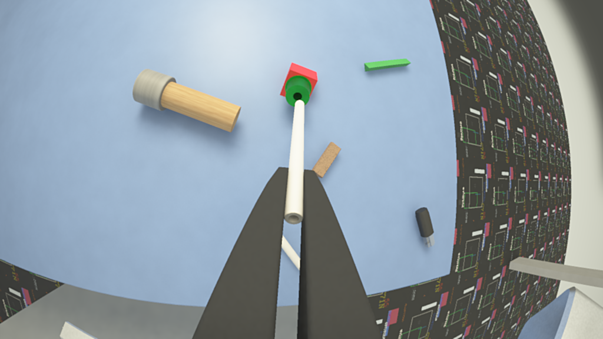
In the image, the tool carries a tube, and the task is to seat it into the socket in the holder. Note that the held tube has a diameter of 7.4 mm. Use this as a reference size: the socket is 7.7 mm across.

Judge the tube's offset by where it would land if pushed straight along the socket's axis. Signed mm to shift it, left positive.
2.2 mm
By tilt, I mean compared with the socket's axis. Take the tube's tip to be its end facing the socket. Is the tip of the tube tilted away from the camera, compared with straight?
Yes
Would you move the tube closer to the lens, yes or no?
Yes
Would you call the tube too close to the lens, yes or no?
No
